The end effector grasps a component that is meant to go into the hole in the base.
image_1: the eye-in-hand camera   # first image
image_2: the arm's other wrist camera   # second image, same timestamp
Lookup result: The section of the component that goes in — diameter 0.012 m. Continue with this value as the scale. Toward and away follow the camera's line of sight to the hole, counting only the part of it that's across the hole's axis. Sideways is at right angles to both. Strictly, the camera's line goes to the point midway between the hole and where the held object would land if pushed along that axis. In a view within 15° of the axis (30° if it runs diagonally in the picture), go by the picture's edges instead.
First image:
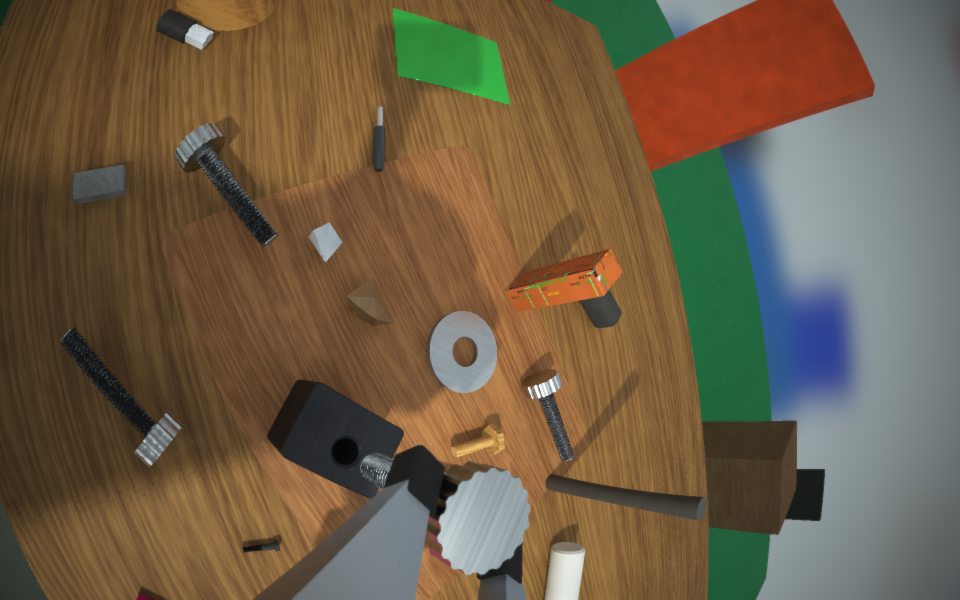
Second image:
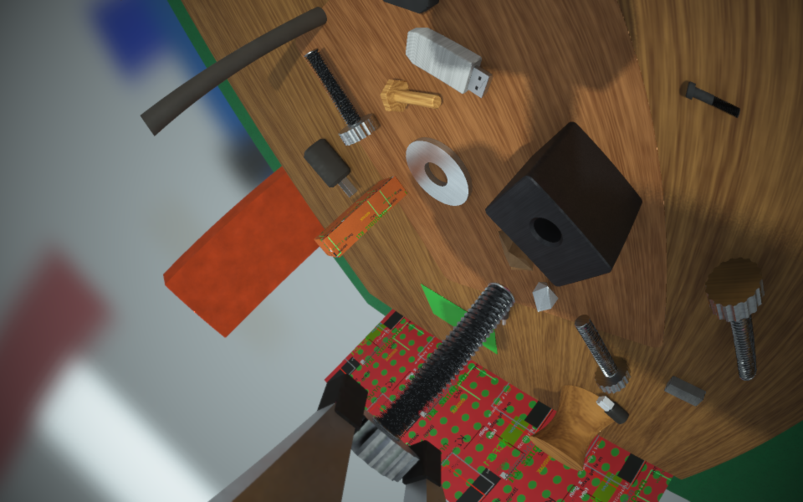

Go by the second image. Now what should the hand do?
It's lined up and straight, so slide it straight in.
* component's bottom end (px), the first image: (373, 466)
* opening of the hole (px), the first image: (346, 452)
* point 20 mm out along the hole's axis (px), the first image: (362, 460)
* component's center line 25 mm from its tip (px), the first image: (401, 482)
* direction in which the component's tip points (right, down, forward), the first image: [-0.60, 0.14, 0.79]
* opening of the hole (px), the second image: (545, 232)
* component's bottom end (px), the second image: (502, 292)
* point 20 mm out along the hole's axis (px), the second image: (520, 267)
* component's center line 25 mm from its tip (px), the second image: (460, 346)
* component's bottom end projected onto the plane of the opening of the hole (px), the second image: (546, 233)
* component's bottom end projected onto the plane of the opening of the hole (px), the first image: (346, 451)

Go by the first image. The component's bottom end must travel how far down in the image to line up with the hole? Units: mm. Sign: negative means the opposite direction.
0
